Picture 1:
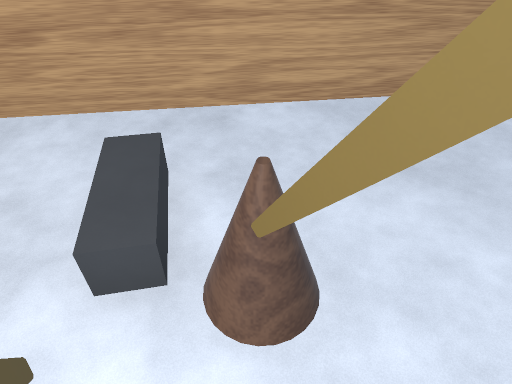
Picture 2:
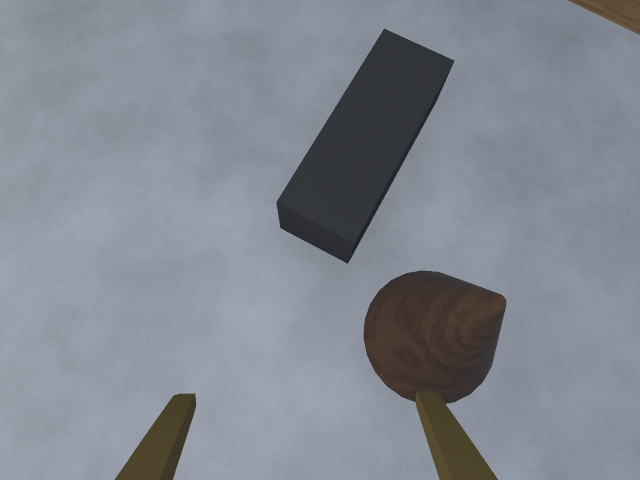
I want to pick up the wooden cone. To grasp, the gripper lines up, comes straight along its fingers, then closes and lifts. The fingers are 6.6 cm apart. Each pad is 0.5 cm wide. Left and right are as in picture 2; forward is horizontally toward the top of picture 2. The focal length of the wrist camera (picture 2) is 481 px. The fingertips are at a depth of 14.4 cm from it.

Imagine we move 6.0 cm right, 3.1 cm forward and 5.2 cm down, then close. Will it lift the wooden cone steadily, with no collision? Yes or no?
Yes

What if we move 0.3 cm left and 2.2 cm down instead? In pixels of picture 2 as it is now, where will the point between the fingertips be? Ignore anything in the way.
(296, 397)

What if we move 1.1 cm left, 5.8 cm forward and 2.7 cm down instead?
(280, 240)
